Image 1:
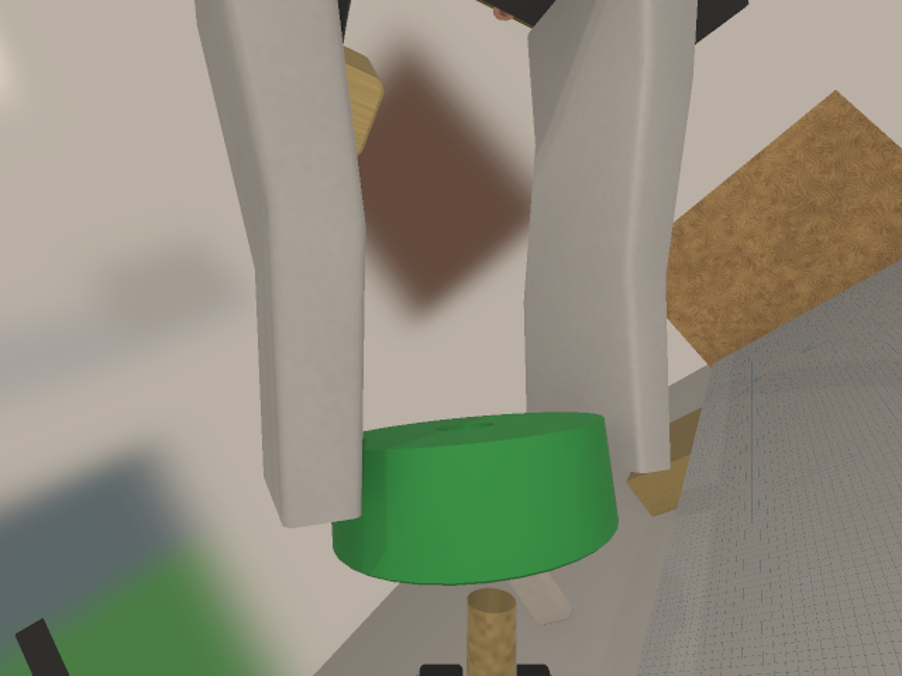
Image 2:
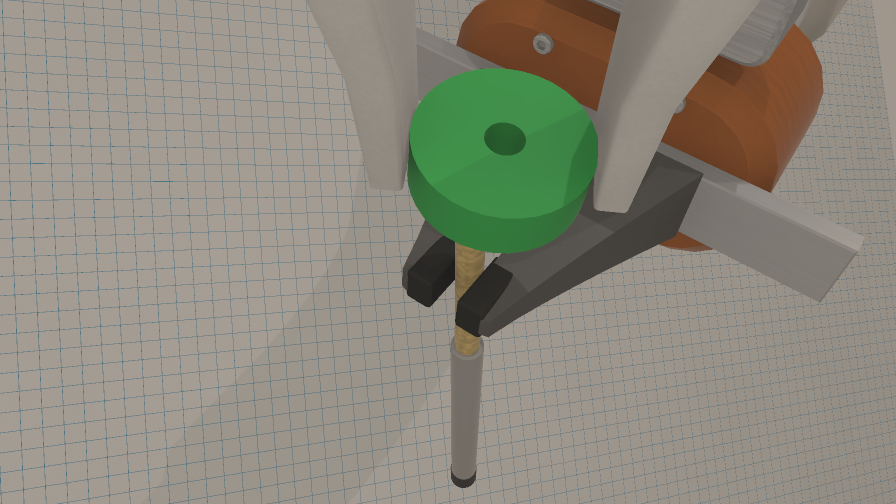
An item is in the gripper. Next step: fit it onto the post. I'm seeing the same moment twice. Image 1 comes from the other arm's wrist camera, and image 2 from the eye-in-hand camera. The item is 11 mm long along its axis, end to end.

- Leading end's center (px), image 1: x=473, y=521
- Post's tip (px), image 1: x=491, y=599
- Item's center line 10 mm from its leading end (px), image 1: x=465, y=436
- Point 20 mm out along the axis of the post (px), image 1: x=492, y=438
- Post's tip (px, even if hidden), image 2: x=470, y=222
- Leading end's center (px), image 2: x=496, y=177
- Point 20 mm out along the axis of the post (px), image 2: x=473, y=151
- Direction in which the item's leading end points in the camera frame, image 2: [-0.08, 0.51, 0.86]
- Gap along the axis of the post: 10.8 mm
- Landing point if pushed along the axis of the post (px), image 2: x=493, y=214
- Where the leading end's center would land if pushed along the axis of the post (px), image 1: x=472, y=617
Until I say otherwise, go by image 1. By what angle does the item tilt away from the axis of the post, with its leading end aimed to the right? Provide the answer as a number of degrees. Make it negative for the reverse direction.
7
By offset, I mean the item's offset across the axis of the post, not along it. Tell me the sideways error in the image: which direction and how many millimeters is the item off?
Left, 2.3 mm
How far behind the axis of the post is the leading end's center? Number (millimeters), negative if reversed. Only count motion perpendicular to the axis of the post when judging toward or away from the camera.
-4.3
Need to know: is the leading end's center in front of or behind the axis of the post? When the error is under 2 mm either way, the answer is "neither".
In front
